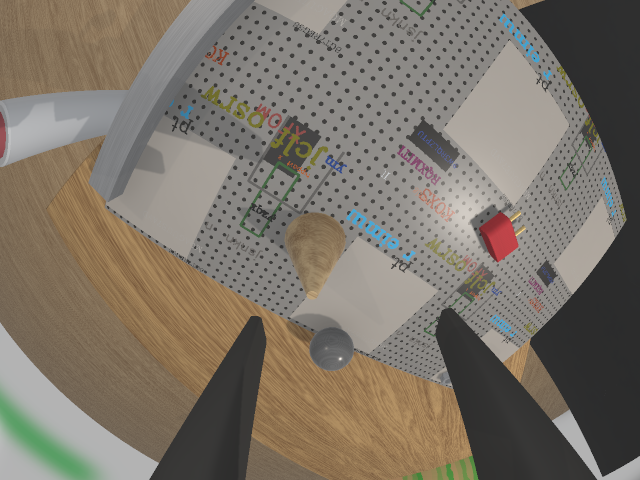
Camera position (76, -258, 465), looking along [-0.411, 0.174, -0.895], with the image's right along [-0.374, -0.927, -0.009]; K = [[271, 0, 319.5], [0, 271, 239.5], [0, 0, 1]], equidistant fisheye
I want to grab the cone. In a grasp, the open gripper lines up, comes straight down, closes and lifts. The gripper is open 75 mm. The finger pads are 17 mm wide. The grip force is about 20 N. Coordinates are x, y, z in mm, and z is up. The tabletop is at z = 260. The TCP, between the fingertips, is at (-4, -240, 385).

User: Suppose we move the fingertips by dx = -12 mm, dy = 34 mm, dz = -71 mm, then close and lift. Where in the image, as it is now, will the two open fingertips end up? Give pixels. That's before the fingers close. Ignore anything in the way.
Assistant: (248, 278) and (357, 276)

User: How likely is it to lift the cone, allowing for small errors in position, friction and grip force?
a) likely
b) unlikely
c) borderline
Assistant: a
